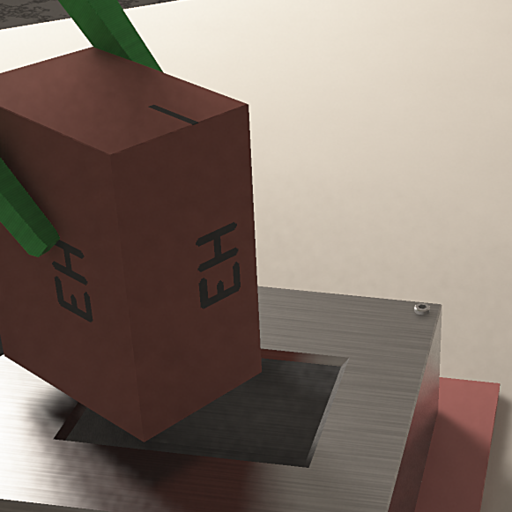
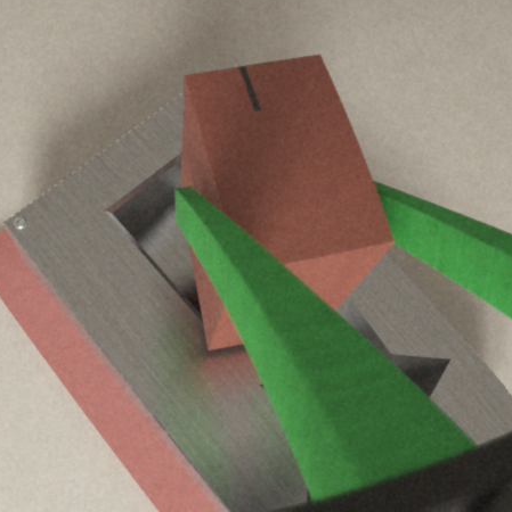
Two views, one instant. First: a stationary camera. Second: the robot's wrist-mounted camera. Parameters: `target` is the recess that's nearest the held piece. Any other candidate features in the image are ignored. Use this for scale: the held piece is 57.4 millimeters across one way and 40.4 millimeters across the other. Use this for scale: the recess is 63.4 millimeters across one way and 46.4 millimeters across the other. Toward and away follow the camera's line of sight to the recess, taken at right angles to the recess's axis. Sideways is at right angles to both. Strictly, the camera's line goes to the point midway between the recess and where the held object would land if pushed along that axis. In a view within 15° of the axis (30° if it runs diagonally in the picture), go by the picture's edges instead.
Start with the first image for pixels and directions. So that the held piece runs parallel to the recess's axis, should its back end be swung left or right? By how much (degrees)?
left, 1°
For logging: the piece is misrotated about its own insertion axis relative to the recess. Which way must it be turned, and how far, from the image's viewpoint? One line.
counterclockwise 30 degrees
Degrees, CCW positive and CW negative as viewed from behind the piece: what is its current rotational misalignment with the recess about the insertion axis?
-30°
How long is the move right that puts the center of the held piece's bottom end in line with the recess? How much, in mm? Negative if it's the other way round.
19.2
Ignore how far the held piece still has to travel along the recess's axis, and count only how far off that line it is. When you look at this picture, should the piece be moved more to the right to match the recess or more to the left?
right
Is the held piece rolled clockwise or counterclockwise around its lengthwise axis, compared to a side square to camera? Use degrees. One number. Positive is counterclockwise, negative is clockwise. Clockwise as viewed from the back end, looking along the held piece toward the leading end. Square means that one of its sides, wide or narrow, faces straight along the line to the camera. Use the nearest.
36
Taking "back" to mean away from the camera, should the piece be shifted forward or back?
forward
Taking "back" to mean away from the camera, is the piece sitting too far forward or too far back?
too far back
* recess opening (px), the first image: (209, 396)
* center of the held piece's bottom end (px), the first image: (133, 364)
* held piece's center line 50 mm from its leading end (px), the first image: (113, 199)
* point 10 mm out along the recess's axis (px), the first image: (206, 365)
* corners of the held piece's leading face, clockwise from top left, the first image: (4, 356), (123, 299), (261, 372), (144, 442)
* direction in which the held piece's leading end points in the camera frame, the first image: [-0.05, 0.85, 0.53]
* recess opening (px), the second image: (208, 232)
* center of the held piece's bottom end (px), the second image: (247, 264)
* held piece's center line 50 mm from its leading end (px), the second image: (270, 201)
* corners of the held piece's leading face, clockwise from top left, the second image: (179, 203), (279, 185), (317, 328), (208, 350)
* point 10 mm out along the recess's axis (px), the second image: (210, 221)
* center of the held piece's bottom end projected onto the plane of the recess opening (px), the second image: (244, 271)
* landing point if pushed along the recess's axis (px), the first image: (136, 388)
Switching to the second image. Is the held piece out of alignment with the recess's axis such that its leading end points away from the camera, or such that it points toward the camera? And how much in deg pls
0°
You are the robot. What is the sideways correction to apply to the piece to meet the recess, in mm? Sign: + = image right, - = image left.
-17.7 mm
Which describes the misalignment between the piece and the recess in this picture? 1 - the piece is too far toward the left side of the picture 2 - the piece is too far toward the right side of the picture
2
